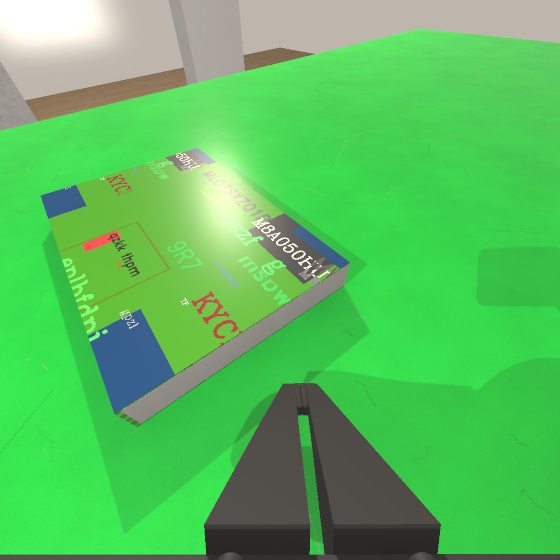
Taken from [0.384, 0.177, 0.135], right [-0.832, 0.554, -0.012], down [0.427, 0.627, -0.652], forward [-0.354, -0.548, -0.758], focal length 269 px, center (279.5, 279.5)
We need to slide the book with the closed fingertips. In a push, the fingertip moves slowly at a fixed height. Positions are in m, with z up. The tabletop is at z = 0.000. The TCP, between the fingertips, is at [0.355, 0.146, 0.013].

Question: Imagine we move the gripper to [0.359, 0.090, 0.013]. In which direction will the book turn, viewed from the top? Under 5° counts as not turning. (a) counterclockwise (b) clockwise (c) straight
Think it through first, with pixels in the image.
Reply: The push goes from [299, 386] to [232, 305].
In the image, it goes mostly up.
The center of mass is at [178, 236].
The push's line passes through the center of mass.
Pushing up, through the center of mass, slides it with almost no turn.
Answer: c
